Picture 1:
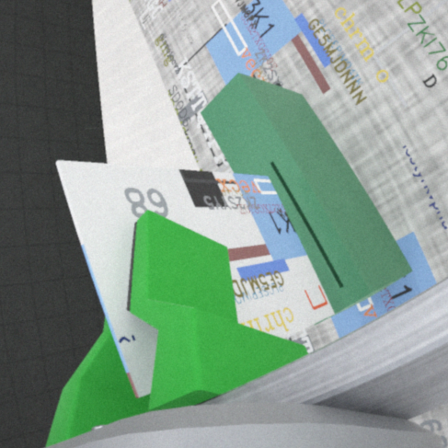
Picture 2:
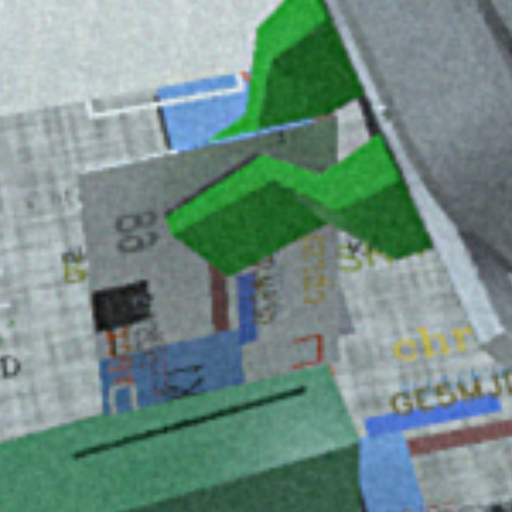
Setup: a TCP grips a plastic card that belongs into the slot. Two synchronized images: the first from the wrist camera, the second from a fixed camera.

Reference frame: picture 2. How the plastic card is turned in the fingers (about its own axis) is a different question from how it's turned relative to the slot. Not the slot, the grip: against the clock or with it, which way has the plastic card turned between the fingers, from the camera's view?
with
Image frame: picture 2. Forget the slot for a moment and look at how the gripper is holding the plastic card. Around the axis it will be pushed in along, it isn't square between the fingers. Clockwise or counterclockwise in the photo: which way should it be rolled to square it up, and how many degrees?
counterclockwise, 3 degrees
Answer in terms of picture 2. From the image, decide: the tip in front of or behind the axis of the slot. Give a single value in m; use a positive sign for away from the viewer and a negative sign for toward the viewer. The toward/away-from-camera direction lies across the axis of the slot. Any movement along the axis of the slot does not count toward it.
0.0016
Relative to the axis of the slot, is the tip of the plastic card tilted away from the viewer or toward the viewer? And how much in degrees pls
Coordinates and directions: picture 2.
Toward, 1°
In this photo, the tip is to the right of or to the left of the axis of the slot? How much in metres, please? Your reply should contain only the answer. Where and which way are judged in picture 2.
Right, 0.0076 m
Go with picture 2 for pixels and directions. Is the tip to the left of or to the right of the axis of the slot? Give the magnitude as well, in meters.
Right, 0.0076 m
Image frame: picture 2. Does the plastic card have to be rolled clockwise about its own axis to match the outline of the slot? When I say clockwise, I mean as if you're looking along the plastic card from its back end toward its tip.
No
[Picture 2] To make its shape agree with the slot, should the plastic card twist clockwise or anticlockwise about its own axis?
Anticlockwise
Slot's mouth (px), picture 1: (305, 222)
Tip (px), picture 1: (300, 243)
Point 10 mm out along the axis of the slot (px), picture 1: (291, 223)
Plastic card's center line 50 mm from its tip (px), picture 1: (206, 257)
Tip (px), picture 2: (222, 387)
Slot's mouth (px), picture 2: (190, 422)
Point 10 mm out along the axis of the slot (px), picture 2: (188, 398)
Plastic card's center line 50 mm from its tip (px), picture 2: (214, 252)
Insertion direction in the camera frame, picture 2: [0.01, 0.59, 0.81]
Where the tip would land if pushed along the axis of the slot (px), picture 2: (223, 414)
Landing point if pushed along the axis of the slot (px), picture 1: (315, 240)
